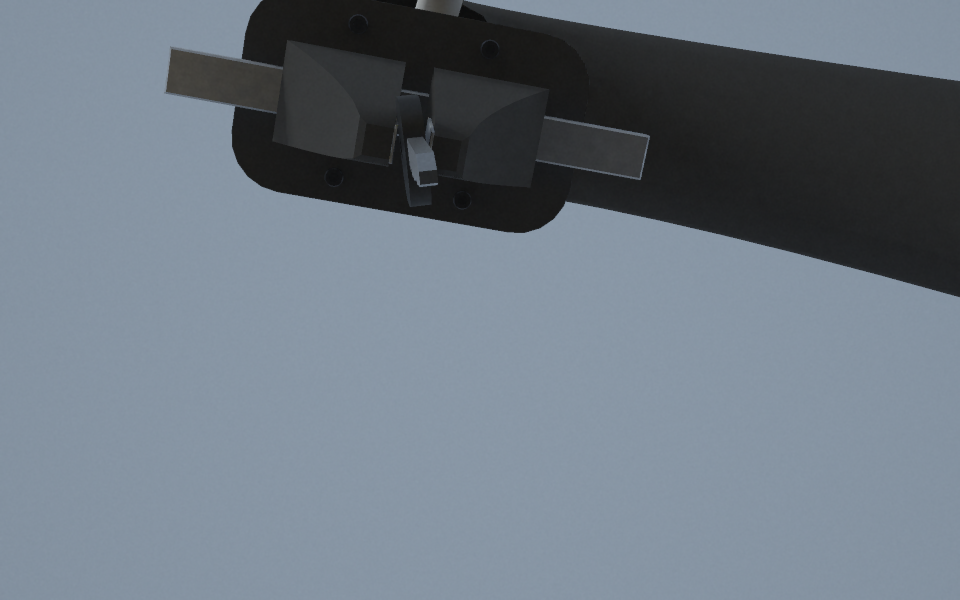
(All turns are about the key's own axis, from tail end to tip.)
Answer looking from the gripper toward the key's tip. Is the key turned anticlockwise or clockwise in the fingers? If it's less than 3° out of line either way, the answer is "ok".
Clockwise
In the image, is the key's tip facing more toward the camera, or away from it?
Toward
